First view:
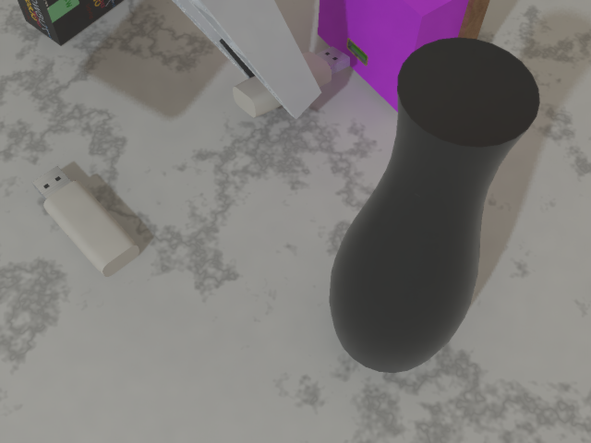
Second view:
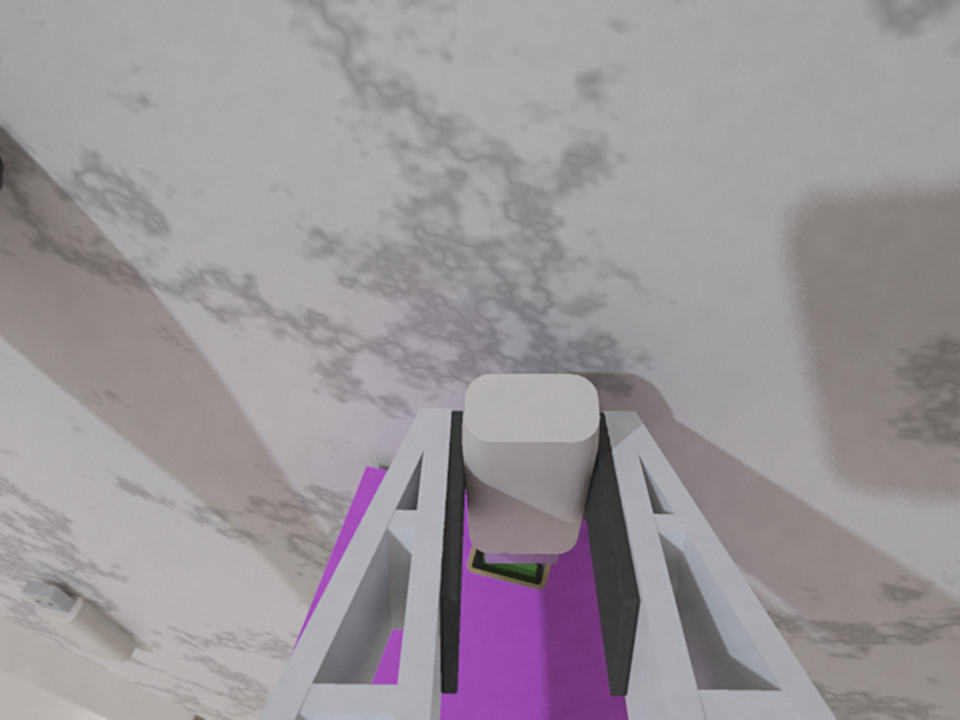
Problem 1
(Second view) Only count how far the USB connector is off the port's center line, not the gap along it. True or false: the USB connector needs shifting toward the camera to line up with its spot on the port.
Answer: False
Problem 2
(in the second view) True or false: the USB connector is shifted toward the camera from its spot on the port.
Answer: True
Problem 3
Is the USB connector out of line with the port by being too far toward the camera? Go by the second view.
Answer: Yes
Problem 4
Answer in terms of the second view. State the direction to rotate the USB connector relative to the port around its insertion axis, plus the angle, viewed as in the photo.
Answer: clockwise, 14.6°
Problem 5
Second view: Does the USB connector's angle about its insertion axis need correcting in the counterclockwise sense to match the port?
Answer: No.
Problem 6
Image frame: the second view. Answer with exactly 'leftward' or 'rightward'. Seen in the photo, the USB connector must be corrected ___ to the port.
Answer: leftward
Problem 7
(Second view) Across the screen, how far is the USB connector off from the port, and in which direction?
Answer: 1.9 mm to the right
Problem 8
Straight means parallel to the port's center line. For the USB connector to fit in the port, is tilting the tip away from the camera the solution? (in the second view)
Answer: No
